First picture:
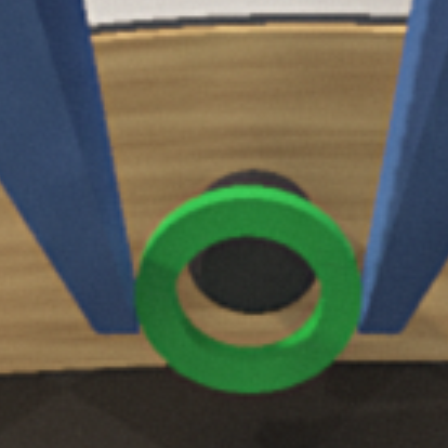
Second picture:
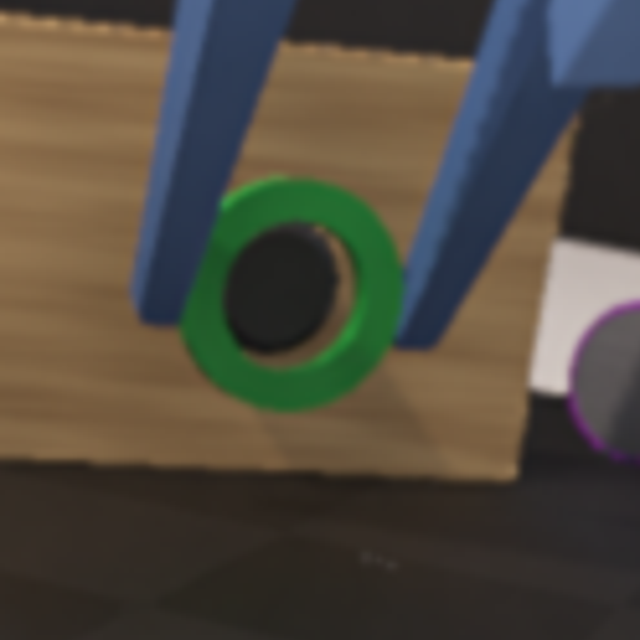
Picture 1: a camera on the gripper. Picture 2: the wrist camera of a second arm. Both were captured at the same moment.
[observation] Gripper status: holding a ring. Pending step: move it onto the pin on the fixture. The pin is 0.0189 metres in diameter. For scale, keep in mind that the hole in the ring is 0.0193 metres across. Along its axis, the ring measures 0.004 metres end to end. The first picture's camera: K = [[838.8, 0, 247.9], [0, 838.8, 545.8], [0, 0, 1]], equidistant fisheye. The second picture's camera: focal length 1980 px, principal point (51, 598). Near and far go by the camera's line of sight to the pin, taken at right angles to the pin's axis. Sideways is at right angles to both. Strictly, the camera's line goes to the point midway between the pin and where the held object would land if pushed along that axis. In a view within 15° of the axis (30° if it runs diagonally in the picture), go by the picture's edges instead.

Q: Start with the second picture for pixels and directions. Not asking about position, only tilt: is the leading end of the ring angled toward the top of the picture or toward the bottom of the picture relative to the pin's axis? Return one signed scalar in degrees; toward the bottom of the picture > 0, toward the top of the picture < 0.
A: 2.8

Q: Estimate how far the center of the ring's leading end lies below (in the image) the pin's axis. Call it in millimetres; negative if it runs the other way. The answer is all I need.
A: 0

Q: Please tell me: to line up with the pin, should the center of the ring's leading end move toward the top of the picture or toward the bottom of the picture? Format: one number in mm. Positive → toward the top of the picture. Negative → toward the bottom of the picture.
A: 0

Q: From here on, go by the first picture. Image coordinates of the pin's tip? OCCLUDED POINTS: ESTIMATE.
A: (254, 267)

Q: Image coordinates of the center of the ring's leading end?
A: (248, 286)

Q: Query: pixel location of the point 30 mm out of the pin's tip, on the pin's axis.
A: (255, 406)

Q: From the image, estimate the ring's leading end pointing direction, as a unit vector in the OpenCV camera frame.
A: [0.01, -0.73, 0.68]

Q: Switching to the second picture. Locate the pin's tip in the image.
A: (277, 287)

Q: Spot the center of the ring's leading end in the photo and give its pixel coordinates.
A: (284, 293)

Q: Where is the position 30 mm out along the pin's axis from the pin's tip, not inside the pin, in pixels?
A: (361, 328)

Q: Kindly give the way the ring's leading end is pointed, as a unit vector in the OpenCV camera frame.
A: [-0.22, -0.25, 0.94]

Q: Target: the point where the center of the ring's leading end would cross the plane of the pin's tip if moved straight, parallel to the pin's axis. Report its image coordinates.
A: (271, 287)

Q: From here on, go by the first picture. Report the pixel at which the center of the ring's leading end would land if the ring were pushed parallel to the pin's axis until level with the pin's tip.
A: (248, 267)
